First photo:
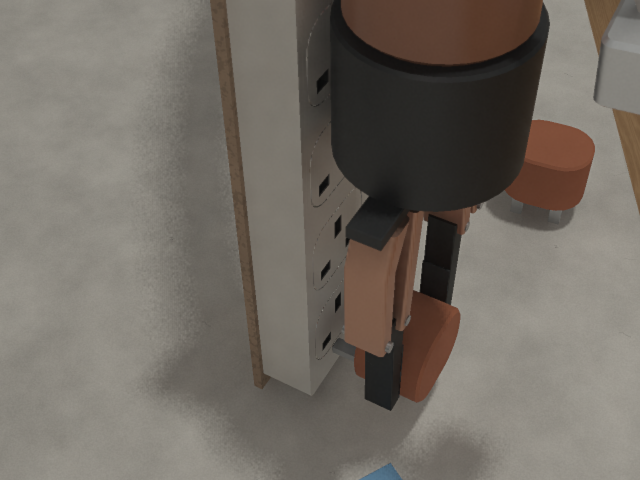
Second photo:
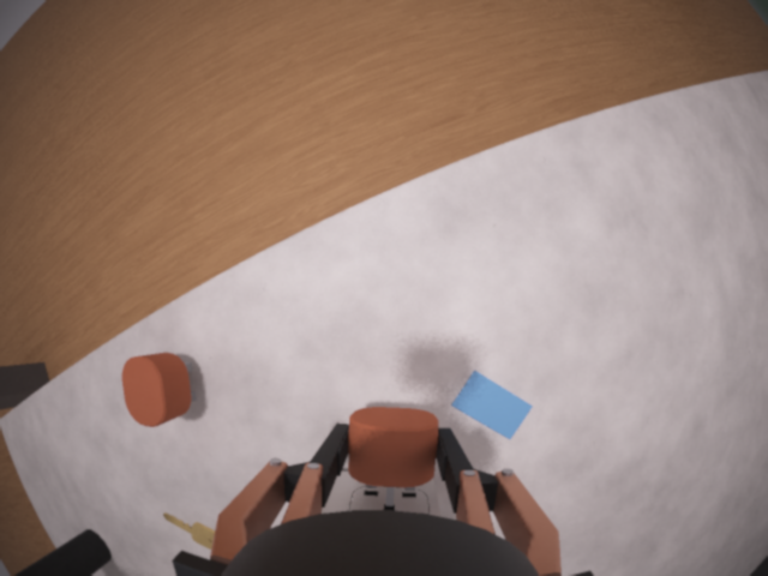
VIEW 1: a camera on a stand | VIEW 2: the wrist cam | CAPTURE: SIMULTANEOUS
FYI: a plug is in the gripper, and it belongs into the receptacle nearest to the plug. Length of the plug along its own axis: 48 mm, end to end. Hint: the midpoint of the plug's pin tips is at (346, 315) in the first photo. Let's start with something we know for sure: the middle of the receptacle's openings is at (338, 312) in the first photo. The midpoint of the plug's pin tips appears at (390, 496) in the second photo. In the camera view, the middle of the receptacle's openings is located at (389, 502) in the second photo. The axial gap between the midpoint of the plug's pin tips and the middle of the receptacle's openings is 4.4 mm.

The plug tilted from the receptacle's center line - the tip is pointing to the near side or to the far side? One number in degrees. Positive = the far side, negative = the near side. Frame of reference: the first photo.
0

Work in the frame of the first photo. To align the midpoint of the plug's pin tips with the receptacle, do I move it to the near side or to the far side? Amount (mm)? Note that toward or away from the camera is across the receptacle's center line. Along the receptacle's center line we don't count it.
far side, 0.2 mm

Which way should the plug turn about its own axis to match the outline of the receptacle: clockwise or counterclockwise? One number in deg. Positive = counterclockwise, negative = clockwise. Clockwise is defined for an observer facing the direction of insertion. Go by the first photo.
0
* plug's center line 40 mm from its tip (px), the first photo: (423, 349)
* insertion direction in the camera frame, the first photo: [-0.87, -0.35, 0.35]
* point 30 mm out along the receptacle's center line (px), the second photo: (392, 455)
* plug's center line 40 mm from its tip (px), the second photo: (393, 431)
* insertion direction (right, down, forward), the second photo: [-0.04, 1.00, -0.07]
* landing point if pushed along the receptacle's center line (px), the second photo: (389, 502)
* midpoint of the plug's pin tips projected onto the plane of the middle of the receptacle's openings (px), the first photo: (338, 312)
